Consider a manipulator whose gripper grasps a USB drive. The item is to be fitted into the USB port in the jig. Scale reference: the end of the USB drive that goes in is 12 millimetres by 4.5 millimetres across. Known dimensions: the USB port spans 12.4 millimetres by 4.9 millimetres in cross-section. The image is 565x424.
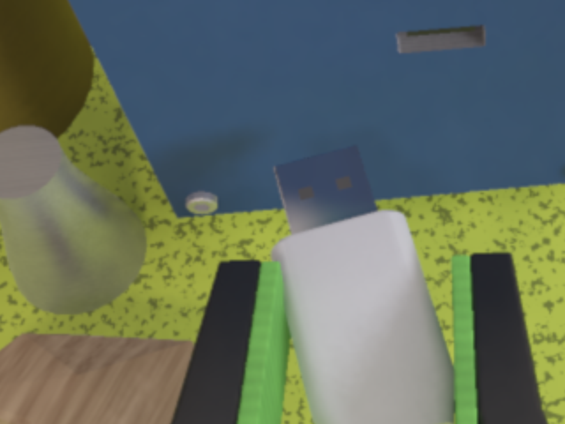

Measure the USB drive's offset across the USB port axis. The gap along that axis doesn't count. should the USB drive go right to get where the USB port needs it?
yes
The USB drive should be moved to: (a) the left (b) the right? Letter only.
b
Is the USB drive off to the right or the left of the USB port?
It's off to the left.
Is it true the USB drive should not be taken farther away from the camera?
Yes
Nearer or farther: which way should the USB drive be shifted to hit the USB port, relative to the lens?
Nearer
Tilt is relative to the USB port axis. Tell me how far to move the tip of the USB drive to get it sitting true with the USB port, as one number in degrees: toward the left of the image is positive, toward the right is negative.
-13°
